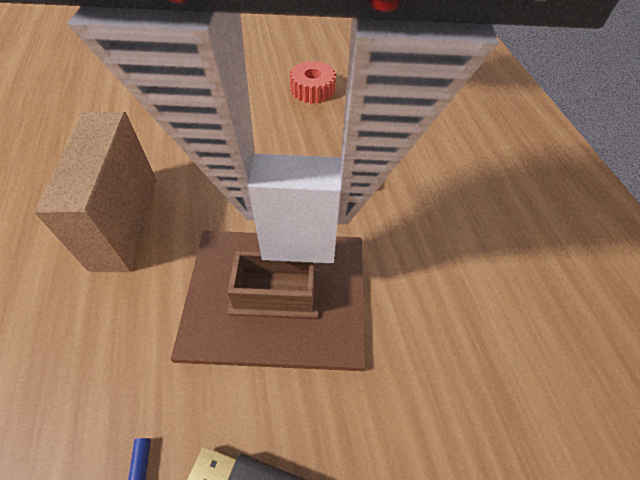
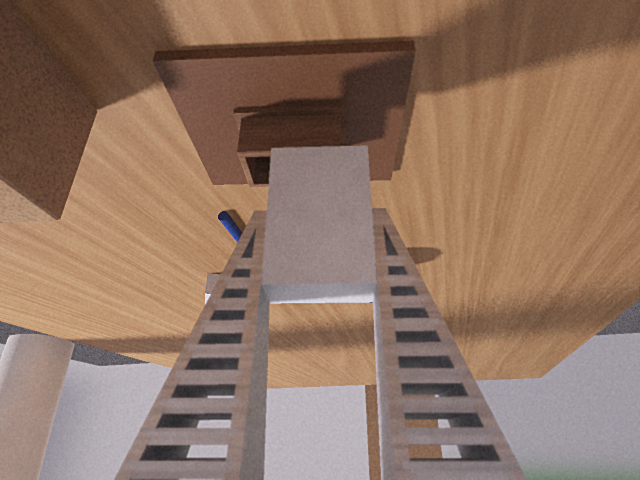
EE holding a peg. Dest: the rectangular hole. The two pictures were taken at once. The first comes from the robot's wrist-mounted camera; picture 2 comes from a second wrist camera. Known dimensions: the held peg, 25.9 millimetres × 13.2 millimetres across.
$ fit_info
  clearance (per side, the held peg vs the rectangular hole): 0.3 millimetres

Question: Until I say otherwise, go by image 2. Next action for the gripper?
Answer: Shift the peg 8 mm left and 10 mm farther from the camera. Then guide it straight in.
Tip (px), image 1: (299, 246)
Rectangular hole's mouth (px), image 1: (272, 272)
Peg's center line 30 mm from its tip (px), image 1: (296, 192)
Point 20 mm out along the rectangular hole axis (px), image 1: (268, 241)
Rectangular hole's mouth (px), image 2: (292, 170)
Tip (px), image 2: (320, 162)
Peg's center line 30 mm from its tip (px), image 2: (320, 258)
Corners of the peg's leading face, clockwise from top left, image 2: (271, 148), (367, 145), (364, 175), (277, 177)
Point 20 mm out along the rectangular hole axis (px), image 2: (289, 226)
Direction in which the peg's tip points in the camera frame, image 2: [0.00, -0.89, 0.46]
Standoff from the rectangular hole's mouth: 4 mm
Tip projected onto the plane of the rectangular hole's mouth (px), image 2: (320, 149)
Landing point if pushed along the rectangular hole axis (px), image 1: (299, 252)
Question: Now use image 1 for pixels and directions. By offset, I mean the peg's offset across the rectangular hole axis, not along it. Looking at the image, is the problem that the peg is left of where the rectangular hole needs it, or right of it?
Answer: It's right of it.
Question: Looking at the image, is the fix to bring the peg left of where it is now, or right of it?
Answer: The fix is to bring it left.
